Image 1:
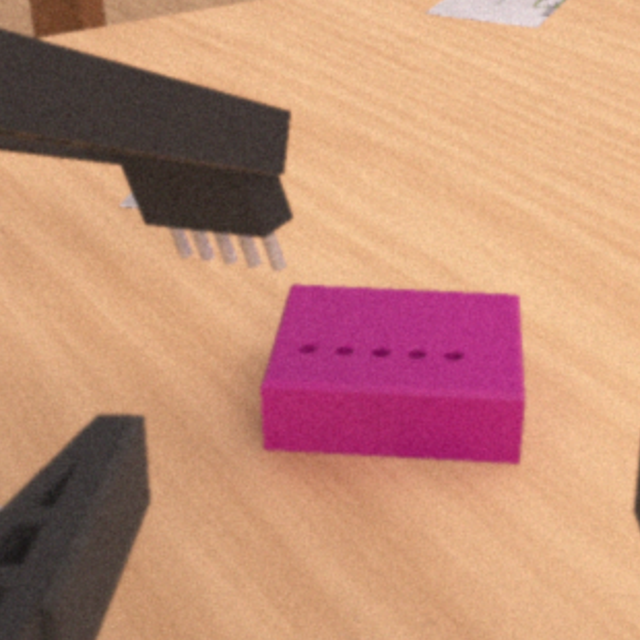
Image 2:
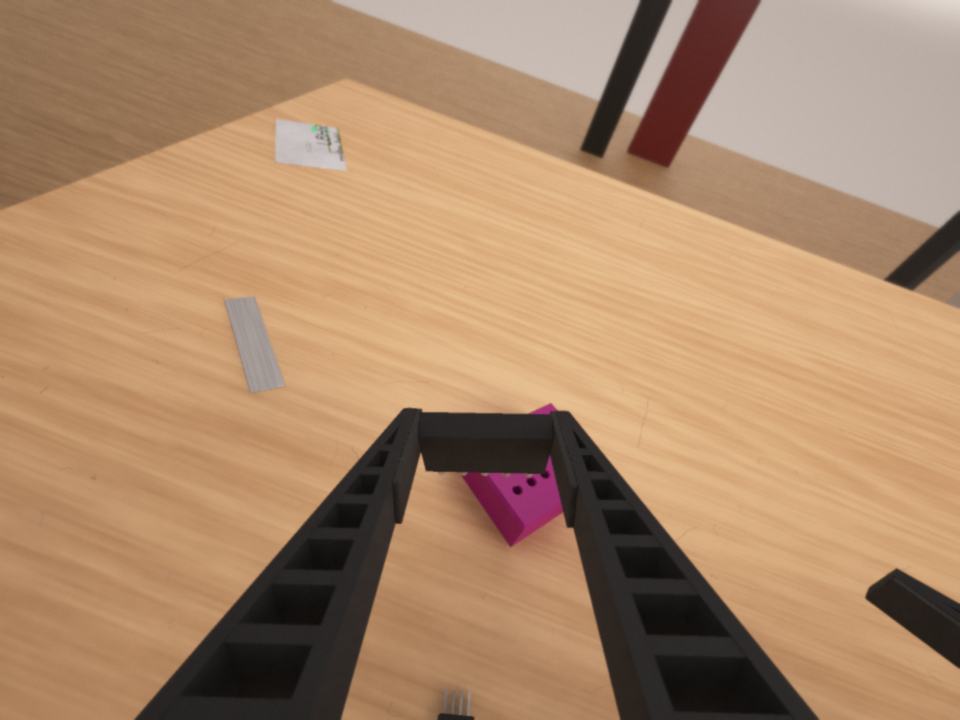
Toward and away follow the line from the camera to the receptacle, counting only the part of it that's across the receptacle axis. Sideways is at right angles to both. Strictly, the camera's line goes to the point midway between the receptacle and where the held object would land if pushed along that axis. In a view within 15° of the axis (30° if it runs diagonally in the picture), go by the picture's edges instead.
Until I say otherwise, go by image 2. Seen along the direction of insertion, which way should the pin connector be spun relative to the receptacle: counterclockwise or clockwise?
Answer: It should be spun counterclockwise.
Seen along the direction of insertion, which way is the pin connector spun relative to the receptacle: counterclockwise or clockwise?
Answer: It's spun clockwise.
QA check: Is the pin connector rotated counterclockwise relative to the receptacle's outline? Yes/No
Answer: No
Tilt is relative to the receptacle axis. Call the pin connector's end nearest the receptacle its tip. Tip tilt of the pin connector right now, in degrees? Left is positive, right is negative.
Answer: -9°
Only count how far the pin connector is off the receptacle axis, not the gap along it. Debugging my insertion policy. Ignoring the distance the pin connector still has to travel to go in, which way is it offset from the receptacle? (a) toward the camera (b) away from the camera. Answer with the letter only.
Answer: a
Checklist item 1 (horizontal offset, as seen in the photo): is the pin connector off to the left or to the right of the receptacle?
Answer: Left
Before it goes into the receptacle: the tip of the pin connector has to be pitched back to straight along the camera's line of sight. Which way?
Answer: Toward the lens
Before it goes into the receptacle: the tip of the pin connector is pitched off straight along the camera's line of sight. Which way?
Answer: Away from the lens
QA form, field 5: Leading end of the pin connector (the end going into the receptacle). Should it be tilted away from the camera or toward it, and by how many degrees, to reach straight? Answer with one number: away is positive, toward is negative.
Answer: -14°
